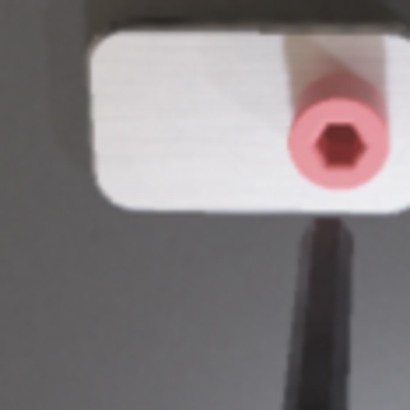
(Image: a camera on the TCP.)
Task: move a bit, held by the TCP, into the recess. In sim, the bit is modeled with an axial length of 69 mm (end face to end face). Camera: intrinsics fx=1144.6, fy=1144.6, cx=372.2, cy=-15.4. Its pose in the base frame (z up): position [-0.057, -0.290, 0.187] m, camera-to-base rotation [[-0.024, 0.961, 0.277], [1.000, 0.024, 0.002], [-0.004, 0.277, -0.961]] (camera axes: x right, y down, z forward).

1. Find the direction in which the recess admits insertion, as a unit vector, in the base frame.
[0.00, 0.00, -1.00]
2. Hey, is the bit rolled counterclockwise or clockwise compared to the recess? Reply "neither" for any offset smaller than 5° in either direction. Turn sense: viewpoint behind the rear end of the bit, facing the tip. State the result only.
neither
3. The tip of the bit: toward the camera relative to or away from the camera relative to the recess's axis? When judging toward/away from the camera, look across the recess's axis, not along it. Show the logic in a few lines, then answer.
Tip at (327, 235), recess at (339, 145)
Gap along the axis ≈ 14.7 mm
Pushed straight in, it lands at (332, 182)
Its miss has a component of 37.2 px away from the camera
Scale that way ≈ 6.82 px/mm
Offset = 37.2 / 6.82 = 5.5 mm
So: Away
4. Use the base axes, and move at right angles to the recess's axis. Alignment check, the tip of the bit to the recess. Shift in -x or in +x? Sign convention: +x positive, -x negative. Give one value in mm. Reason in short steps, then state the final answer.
Move right ≈ 0.5 mm, along [0.06, 1.00, 0.00]
Move away from the camera ≈ -5.5 mm, along [1.00, -0.06, 0.00]
x: 0.5 × 0.06 + -5.5 × 1.0 = -5.5 mm
So: -5.5
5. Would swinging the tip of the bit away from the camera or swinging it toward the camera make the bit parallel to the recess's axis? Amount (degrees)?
4° away
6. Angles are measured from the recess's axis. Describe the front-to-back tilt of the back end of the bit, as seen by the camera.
Leaning away from the camera
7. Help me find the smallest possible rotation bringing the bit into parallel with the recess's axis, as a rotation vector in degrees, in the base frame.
[0, -4, 0]
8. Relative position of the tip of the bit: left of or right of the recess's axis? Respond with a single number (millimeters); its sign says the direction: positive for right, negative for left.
-0.5
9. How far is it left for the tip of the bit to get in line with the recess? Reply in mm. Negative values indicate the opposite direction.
-0.5
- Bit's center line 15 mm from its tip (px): (322, 309)
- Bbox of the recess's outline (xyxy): [314, 124, 363, 166]
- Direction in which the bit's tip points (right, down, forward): [0.00, -0.34, 0.94]
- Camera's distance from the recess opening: 15.5 cm
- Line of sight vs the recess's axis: 24°
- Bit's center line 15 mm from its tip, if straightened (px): (321, 301)
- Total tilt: 4°
